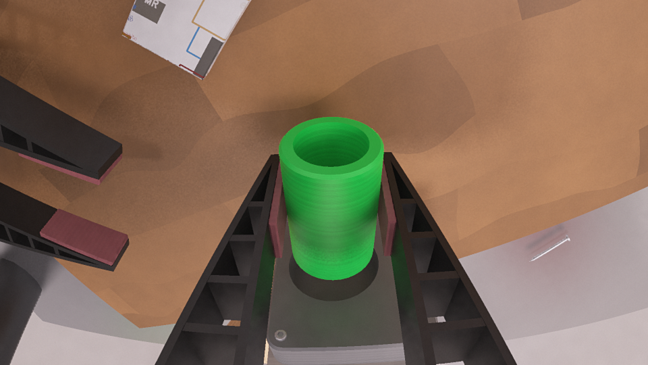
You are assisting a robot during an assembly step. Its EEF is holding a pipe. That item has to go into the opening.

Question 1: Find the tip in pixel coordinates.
[332, 246]

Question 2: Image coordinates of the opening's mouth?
[333, 263]

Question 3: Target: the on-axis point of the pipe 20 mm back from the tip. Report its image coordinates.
[332, 208]

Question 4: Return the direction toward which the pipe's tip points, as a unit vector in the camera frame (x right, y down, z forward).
[0.03, 0.75, 0.66]

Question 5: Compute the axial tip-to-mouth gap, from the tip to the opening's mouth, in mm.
11.3 mm

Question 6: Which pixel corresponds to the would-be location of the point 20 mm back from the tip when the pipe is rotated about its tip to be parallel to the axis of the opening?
[328, 206]

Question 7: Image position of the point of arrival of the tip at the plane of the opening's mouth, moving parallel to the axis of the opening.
[334, 265]

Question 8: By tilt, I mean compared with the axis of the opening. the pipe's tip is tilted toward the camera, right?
no

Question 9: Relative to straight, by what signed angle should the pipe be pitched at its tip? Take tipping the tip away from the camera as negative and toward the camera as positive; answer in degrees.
+3°

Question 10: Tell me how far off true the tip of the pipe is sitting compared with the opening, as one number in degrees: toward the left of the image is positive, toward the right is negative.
3°

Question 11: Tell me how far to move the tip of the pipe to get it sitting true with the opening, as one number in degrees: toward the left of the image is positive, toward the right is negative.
-3°
